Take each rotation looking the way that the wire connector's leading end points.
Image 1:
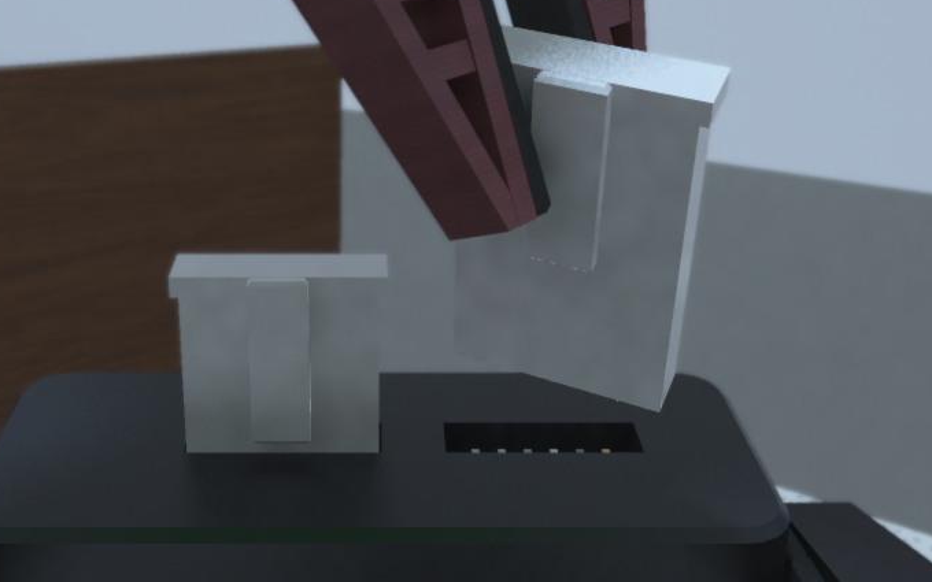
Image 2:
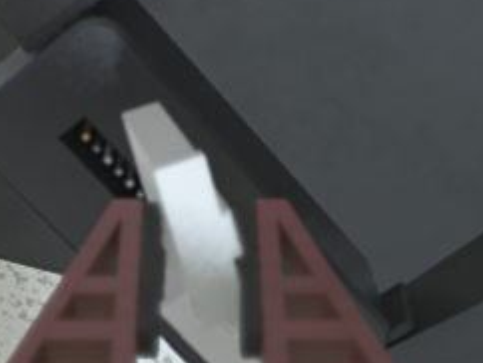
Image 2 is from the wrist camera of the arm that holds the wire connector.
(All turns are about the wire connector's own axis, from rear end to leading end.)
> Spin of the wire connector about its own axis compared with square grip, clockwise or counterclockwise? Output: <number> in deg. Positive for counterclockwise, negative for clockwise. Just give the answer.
15.3
